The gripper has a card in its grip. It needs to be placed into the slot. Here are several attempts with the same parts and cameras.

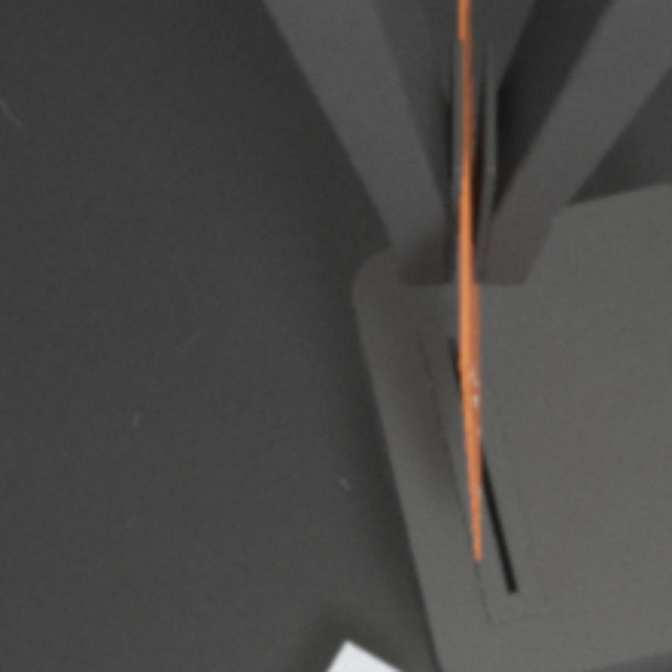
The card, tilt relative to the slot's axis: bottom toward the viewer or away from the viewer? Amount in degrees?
away, 1°
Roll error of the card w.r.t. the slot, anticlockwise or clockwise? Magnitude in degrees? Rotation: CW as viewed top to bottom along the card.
clockwise, 13°
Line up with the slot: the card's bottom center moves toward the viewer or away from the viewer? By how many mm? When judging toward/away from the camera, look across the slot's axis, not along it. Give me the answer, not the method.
toward, 3 mm
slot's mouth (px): (481, 464)

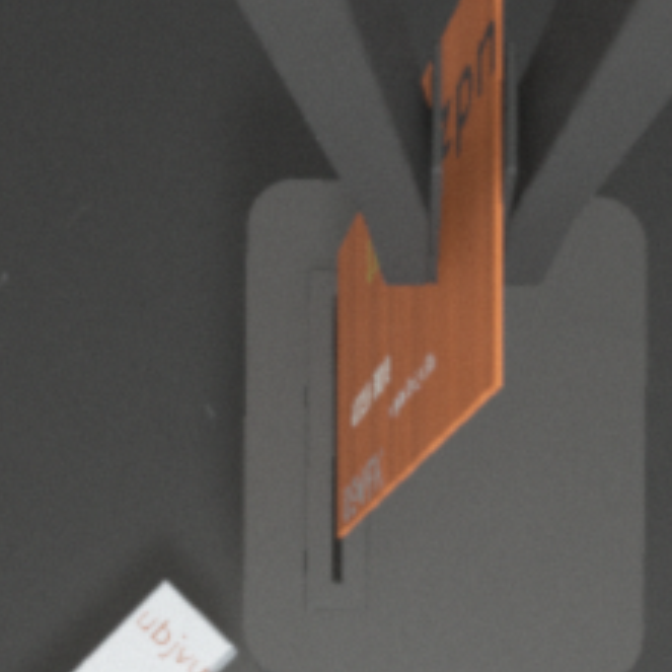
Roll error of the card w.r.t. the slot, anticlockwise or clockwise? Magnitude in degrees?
anticlockwise, 1°
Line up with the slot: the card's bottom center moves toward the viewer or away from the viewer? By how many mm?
toward, 8 mm
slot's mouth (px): (338, 439)

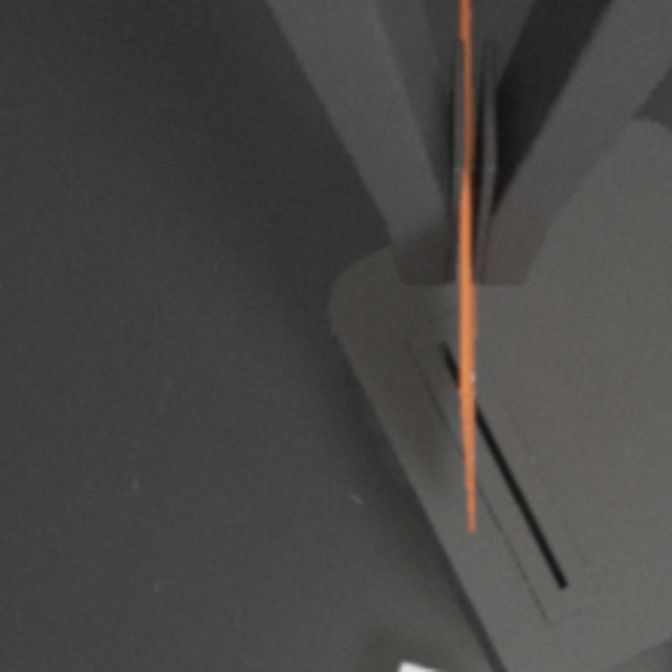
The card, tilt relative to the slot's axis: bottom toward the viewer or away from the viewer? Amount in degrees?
away, 1°
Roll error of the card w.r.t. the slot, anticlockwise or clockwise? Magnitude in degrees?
clockwise, 27°
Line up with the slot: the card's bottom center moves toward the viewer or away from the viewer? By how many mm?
toward, 12 mm
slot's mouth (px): (502, 465)

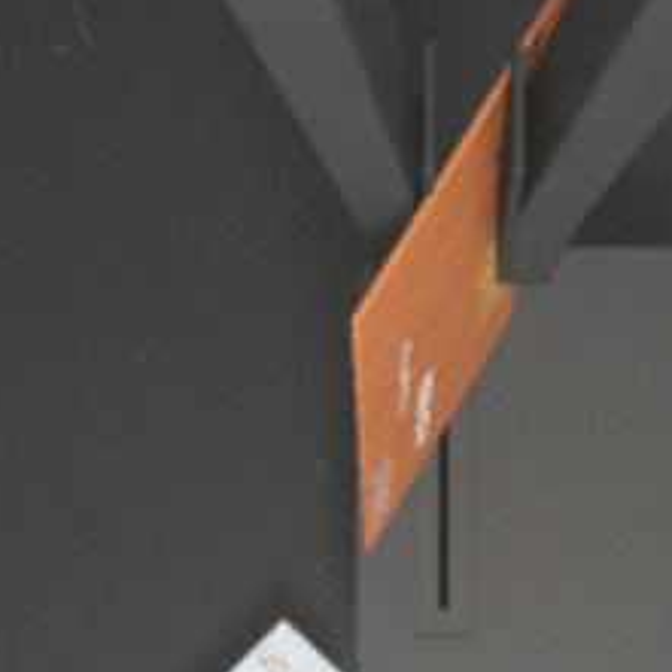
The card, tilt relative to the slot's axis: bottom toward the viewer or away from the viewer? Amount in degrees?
toward, 1°
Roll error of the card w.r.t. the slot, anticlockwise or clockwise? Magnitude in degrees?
clockwise, 30°
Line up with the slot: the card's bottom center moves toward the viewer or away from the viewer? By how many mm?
toward, 4 mm
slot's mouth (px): (443, 478)

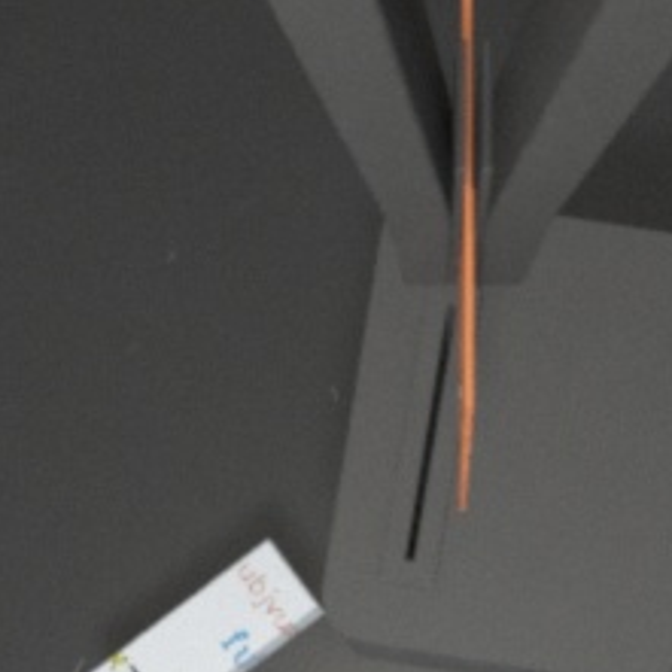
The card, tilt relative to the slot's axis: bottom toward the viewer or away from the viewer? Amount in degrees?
away, 5°
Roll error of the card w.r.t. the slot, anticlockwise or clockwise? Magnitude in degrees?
anticlockwise, 10°
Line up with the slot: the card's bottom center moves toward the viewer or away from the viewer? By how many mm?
toward, 6 mm
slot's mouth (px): (431, 433)

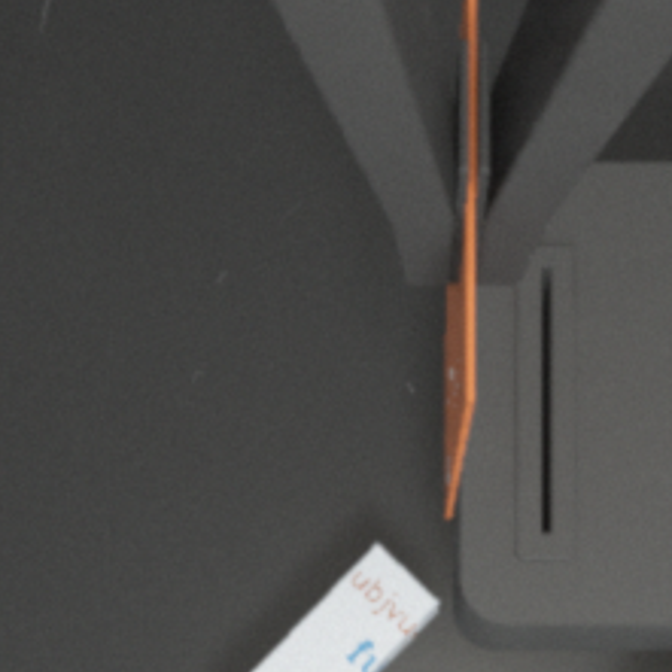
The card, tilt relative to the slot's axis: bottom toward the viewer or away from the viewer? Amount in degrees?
away, 5°
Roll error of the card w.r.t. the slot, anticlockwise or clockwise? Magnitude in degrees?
0°
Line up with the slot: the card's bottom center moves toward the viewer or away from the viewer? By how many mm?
away, 5 mm
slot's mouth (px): (546, 400)
